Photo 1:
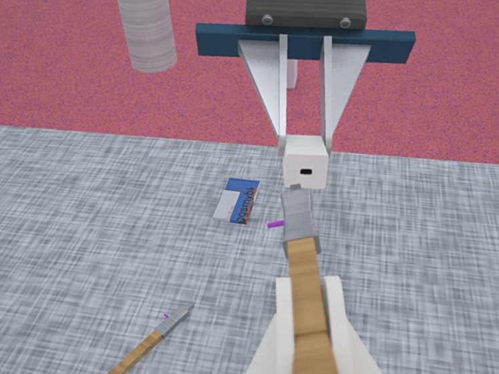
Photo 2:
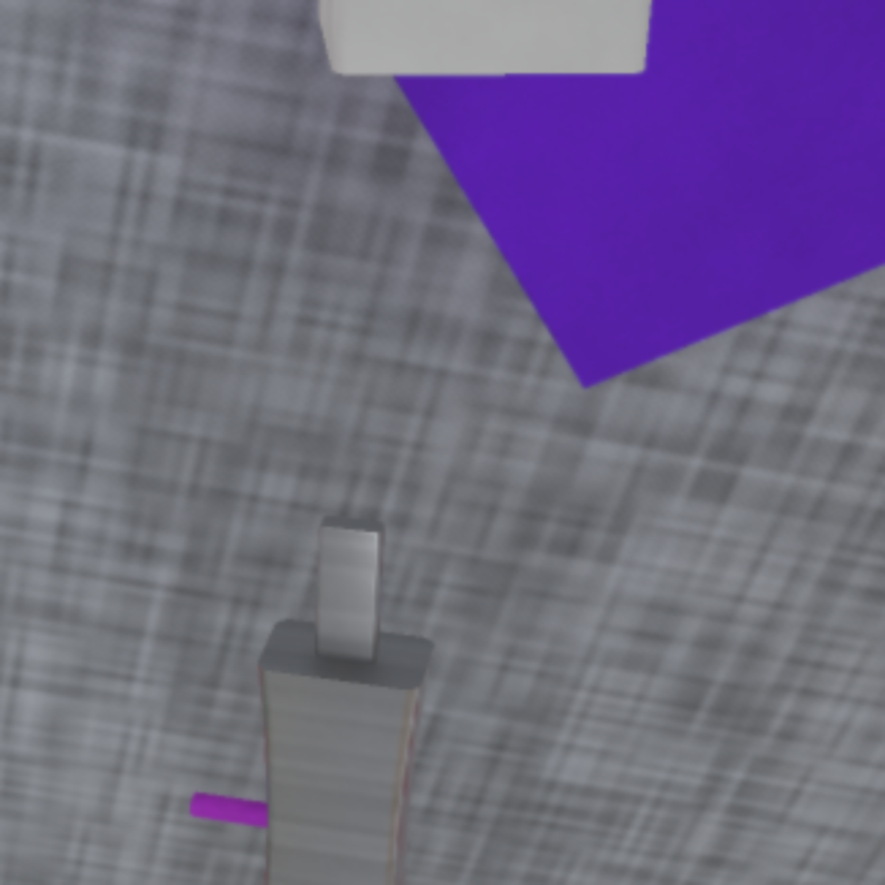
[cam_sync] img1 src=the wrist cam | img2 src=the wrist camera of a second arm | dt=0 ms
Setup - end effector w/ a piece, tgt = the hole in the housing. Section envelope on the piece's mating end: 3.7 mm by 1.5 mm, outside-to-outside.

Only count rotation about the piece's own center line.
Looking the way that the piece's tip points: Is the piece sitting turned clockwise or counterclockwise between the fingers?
Counterclockwise

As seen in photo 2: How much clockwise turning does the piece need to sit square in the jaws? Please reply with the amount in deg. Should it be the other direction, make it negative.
-10
